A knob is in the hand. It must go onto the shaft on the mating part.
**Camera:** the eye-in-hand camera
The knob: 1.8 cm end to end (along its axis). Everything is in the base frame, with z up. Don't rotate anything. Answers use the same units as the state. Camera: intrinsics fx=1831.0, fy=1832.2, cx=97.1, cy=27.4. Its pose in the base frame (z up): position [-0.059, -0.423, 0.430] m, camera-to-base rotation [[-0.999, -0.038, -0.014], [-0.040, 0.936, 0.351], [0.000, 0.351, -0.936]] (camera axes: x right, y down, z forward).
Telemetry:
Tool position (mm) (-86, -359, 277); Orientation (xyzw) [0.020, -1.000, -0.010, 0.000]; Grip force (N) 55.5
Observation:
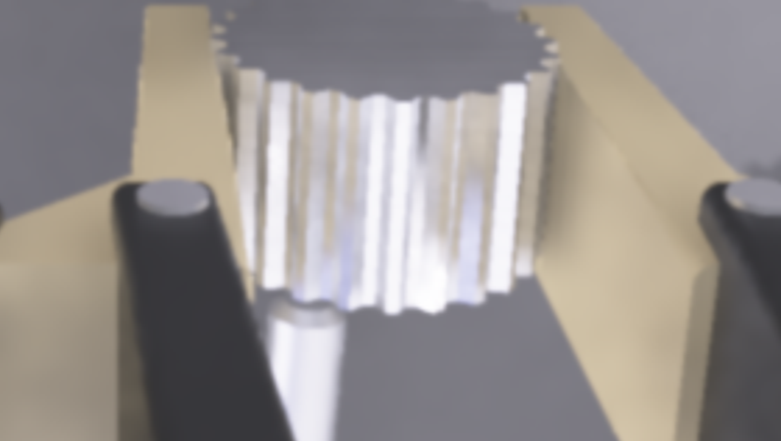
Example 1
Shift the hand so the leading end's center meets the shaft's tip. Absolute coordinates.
(-82, -349, 271)

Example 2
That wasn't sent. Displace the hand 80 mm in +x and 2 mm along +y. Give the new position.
(-6, -357, 277)
